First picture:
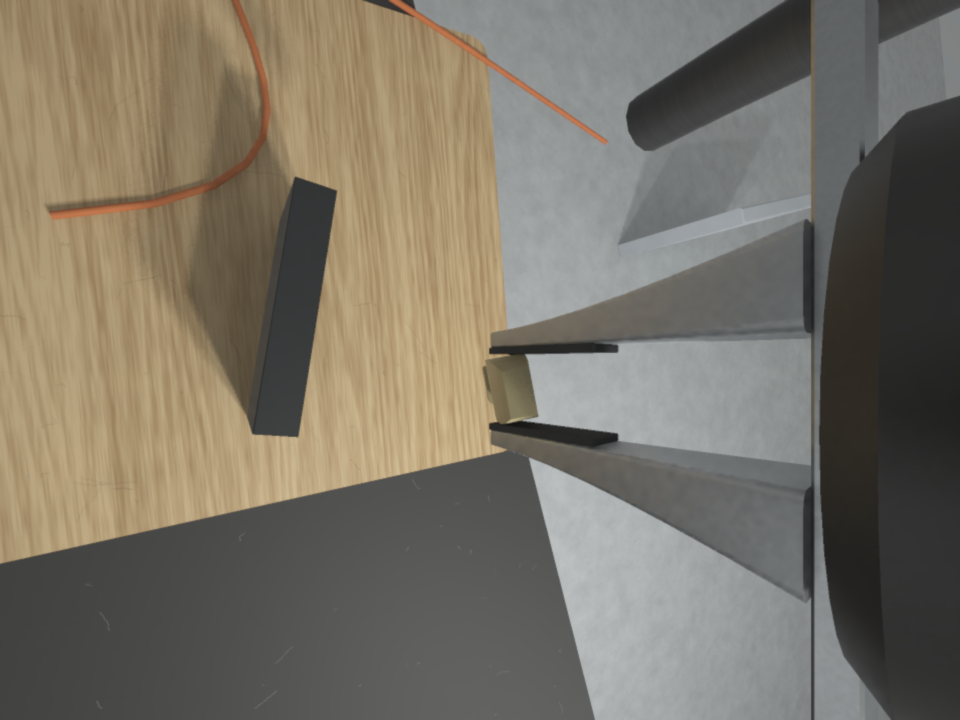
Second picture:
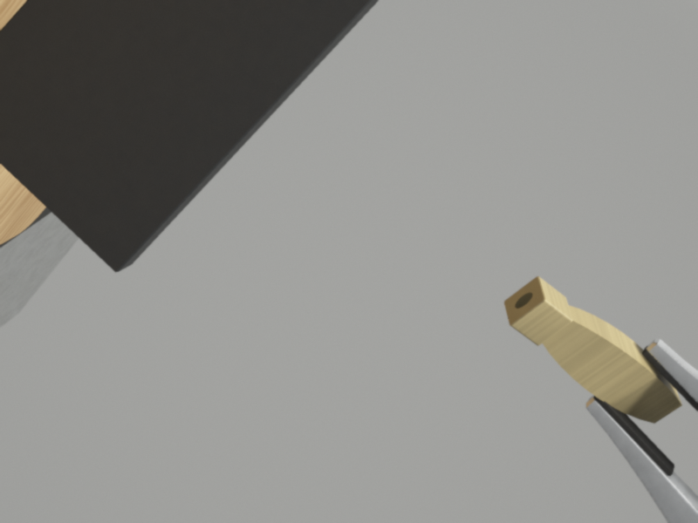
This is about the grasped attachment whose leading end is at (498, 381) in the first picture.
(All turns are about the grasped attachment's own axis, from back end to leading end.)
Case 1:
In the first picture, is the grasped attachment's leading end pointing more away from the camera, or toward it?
away
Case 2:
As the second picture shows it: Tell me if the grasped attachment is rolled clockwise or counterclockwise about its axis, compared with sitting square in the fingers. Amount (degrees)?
clockwise, 11°
